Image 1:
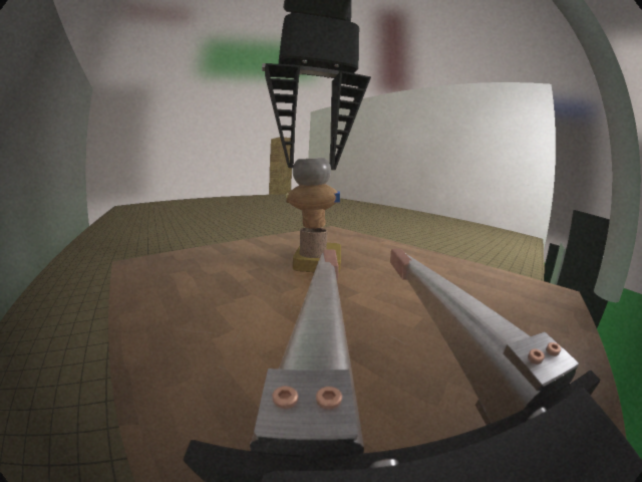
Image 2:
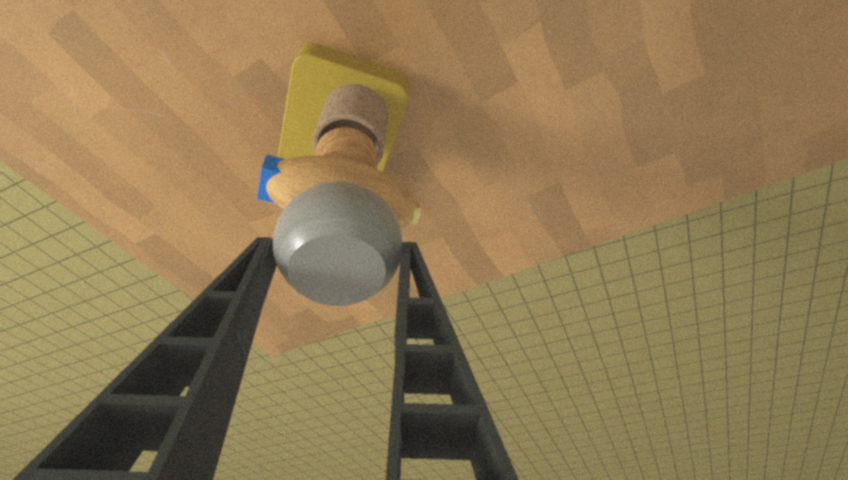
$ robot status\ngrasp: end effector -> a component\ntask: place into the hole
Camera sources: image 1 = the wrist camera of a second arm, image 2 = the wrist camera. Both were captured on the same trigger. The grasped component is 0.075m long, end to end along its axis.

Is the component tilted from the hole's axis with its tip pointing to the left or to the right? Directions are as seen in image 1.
Right
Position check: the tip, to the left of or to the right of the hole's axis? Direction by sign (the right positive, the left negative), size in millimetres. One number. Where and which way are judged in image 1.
0.0
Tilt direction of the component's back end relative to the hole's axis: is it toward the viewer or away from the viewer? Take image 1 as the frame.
Toward
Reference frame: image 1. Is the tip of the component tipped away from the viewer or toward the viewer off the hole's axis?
Away
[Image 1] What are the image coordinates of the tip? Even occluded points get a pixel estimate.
[314, 225]
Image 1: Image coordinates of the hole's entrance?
[313, 229]
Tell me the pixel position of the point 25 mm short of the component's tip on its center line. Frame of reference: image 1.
[313, 203]
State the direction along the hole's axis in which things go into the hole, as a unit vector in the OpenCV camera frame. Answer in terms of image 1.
[-0.05, 0.97, 0.25]
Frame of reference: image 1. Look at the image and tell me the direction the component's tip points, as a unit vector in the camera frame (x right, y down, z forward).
[0.03, 0.94, 0.35]
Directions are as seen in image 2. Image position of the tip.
[346, 153]
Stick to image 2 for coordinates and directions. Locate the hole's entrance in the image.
[348, 147]
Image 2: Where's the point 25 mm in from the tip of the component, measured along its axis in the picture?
[344, 185]
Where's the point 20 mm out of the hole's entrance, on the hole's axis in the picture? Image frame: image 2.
[341, 174]
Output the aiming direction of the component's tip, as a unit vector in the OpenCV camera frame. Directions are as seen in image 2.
[-0.09, -0.63, 0.77]
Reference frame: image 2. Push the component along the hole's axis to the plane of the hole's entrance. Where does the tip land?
[348, 147]
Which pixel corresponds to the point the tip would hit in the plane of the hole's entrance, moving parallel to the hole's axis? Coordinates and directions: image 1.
[313, 229]
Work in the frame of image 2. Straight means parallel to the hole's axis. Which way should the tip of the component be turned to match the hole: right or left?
Right
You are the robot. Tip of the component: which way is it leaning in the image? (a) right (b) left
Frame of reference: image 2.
b
